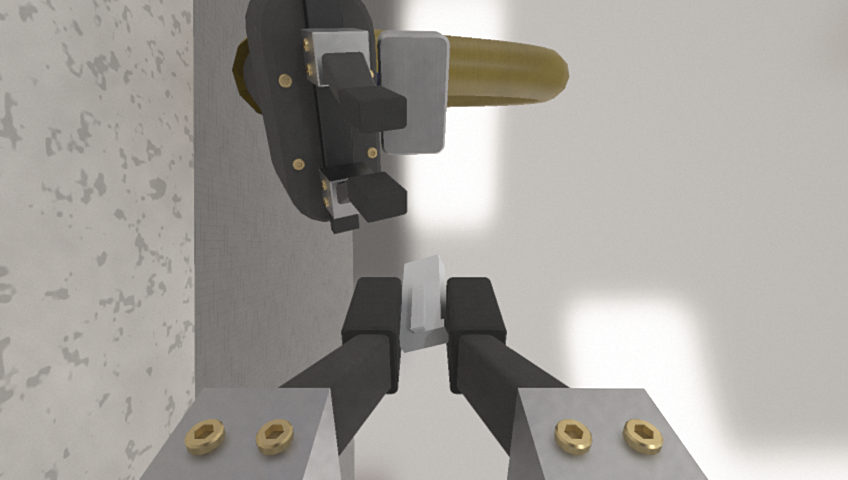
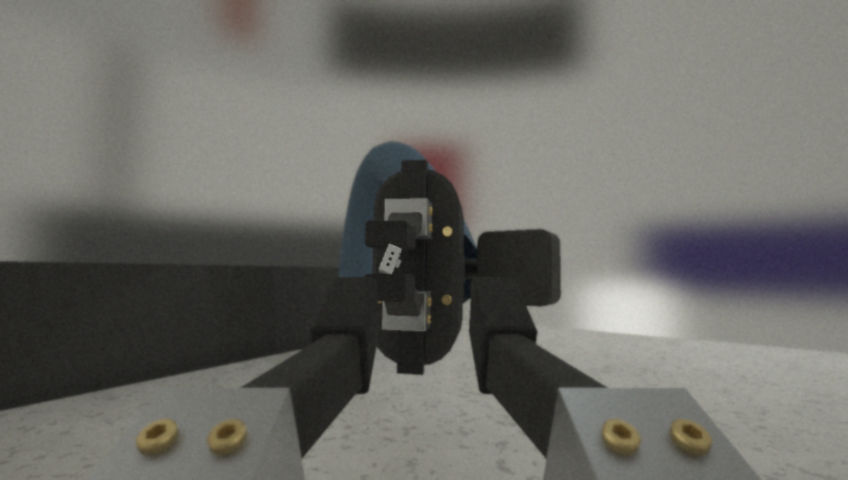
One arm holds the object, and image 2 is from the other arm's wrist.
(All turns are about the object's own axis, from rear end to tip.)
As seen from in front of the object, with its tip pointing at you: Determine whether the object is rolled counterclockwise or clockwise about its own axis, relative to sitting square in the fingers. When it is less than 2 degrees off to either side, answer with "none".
Clockwise

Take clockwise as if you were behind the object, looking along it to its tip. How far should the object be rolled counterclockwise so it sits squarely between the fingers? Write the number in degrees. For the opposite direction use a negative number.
-21
